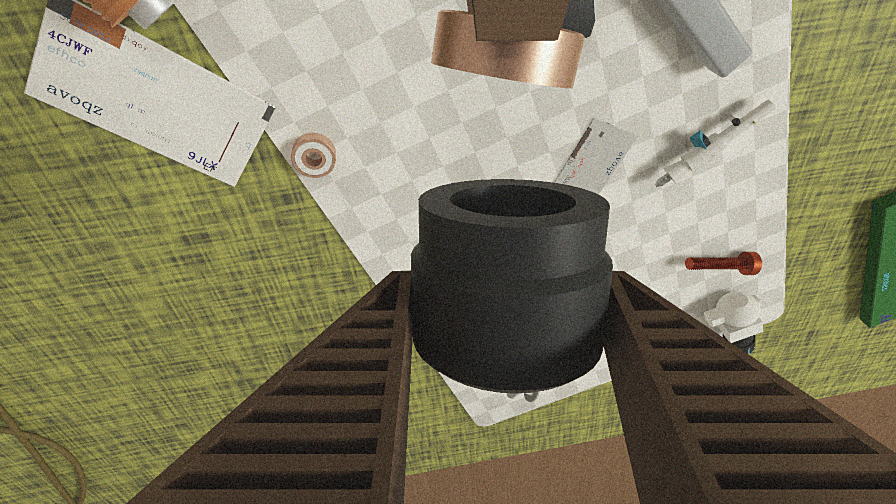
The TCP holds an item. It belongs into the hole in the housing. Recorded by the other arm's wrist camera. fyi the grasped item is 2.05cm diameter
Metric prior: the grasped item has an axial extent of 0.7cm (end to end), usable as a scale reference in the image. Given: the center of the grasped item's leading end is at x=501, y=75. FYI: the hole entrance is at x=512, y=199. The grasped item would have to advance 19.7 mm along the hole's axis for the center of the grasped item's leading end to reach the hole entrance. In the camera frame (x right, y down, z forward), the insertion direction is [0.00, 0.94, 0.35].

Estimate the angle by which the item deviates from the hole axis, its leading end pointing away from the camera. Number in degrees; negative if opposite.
1
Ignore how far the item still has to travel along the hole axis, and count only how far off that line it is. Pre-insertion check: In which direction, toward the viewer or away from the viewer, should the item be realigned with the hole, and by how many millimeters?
Away from the viewer, 6.0 mm
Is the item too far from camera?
No
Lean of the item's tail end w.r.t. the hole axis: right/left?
Right
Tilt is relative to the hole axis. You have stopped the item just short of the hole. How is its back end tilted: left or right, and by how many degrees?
Right, 9°
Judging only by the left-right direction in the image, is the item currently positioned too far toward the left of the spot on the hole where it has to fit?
Yes
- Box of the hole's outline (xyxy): [450, 185, 575, 216]
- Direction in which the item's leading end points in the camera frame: [-0.16, 0.91, 0.37]
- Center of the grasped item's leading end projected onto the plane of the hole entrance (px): x=496, y=208
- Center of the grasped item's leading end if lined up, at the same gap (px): x=517, y=74
